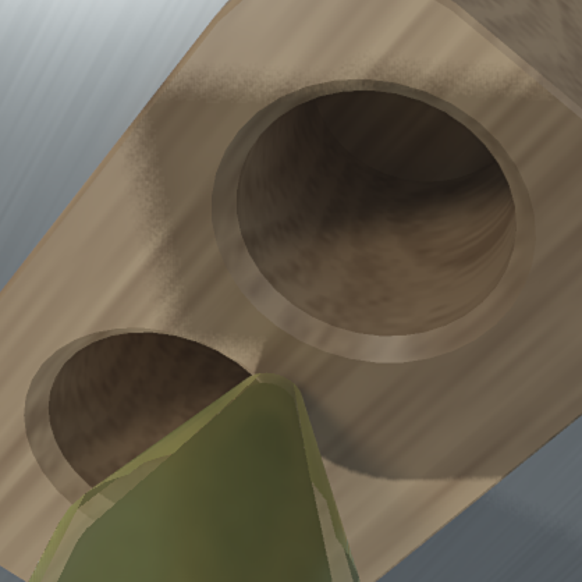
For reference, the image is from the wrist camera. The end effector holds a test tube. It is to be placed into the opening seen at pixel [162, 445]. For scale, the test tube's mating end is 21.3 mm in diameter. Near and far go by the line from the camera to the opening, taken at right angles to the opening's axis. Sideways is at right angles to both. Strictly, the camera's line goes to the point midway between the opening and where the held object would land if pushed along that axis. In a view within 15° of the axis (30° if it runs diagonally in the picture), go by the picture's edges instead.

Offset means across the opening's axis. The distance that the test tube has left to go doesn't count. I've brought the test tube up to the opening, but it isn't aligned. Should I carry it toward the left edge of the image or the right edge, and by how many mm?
The left edge, 7 mm
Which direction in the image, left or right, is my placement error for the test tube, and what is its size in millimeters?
Right, 7 mm
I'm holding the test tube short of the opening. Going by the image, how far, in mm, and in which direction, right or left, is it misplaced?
7 mm, right
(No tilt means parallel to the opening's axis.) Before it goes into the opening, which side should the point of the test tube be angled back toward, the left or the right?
It should be angled back toward the right.
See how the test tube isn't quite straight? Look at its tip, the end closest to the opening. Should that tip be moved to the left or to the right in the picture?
Right
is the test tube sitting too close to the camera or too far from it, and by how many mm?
too close to the camera, 11 mm
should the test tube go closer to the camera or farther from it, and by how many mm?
farther from the camera, 11 mm
